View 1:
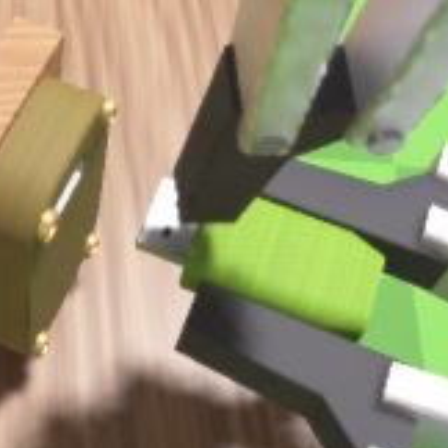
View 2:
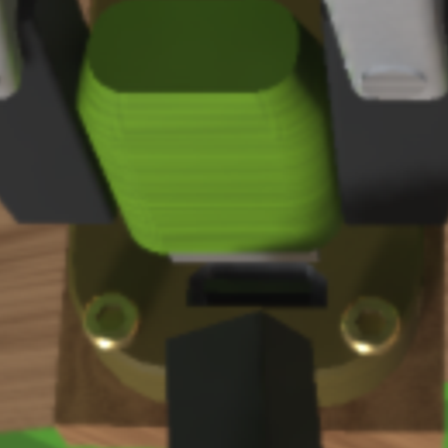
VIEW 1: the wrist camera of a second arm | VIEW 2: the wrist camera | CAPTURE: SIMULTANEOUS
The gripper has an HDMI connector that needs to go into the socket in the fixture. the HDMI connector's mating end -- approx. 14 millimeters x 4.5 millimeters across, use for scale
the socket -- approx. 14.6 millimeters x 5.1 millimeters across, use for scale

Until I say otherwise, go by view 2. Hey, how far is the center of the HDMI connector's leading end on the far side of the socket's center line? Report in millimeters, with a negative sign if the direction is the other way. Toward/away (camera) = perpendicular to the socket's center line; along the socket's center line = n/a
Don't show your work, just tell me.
-0.7

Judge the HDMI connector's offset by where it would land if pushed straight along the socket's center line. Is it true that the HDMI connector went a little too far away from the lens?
No

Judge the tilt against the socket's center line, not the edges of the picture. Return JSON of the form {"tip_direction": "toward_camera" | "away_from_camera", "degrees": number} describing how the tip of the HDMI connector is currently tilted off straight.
{"tip_direction": "toward_camera", "degrees": 2.1}

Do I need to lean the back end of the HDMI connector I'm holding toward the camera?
Yes.

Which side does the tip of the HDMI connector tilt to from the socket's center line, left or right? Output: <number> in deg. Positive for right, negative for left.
+1.6
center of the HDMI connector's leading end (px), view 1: (147, 214)
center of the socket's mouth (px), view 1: (70, 186)
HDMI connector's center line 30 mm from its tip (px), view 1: (315, 279)
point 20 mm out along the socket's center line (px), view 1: (174, 228)
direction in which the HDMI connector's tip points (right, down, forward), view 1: [-0.91, -0.35, 0.23]
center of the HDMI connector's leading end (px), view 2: (246, 240)
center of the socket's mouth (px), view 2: (257, 284)
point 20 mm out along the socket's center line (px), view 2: (243, 214)
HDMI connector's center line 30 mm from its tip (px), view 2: (207, 99)
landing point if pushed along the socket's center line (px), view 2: (256, 290)
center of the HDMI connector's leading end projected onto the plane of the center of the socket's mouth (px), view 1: (71, 184)

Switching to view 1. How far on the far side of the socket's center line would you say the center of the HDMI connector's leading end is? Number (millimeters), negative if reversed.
-0.6
